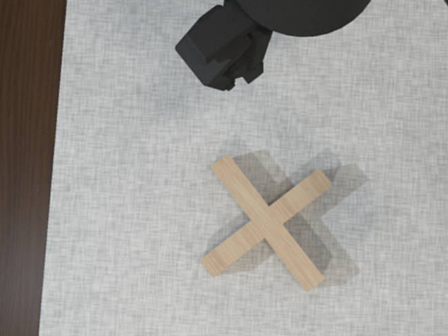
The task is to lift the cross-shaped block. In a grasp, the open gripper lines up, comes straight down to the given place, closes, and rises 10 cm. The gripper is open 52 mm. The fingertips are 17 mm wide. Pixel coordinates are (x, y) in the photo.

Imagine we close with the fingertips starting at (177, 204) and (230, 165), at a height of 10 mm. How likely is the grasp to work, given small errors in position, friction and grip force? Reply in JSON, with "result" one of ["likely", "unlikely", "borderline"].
{"result": "unlikely"}
